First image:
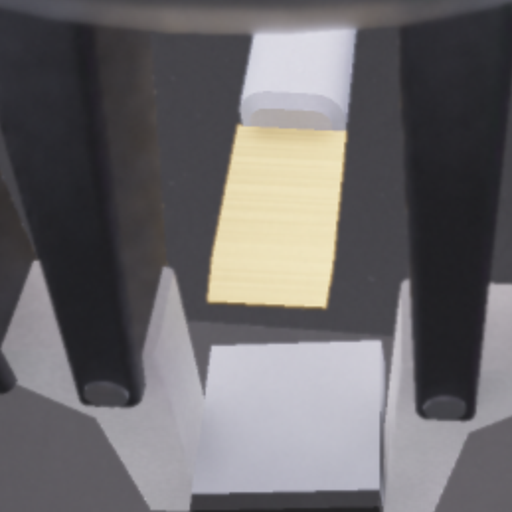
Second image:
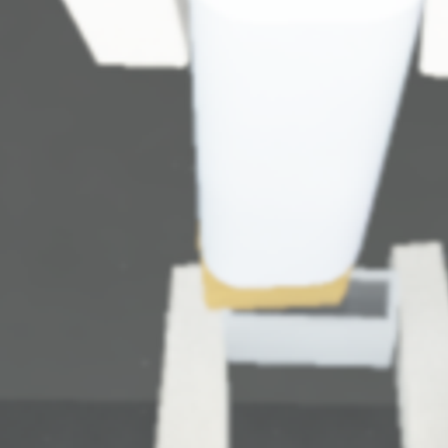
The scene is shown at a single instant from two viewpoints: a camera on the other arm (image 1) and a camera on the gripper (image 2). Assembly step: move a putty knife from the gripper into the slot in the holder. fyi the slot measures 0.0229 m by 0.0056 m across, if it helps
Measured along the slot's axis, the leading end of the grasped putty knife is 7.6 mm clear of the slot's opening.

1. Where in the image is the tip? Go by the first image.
(267, 305)

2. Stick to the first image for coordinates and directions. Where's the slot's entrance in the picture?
(300, 356)

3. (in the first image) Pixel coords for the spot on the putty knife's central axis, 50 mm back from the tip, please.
(300, 80)

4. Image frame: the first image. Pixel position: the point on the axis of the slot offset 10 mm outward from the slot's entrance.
(304, 302)

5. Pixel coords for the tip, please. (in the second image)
(273, 303)

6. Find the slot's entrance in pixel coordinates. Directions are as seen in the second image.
(311, 296)

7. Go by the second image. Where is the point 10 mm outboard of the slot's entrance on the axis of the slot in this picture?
(312, 277)

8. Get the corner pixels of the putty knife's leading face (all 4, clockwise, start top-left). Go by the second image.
(207, 304), (338, 297), (338, 303), (207, 310)

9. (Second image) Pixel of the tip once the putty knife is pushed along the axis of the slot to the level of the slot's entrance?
(274, 318)

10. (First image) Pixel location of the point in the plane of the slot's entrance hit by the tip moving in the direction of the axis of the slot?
(262, 347)

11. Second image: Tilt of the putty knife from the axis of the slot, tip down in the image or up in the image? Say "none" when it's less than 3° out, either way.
none

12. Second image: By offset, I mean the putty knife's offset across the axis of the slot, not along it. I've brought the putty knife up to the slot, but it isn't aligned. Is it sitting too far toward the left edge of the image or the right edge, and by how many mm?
The left edge, 5 mm

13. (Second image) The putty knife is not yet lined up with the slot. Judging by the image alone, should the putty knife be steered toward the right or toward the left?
Toward the right

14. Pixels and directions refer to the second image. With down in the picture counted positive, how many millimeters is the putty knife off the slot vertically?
3 mm

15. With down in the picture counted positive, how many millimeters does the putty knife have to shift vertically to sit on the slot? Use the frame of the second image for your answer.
-3 mm

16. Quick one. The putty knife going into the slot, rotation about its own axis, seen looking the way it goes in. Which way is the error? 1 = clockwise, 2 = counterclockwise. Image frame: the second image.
2

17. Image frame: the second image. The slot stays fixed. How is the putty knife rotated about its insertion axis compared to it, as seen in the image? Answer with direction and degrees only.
counterclockwise 5 degrees

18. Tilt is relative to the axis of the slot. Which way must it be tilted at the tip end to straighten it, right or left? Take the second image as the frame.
right

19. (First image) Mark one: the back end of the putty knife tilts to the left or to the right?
right
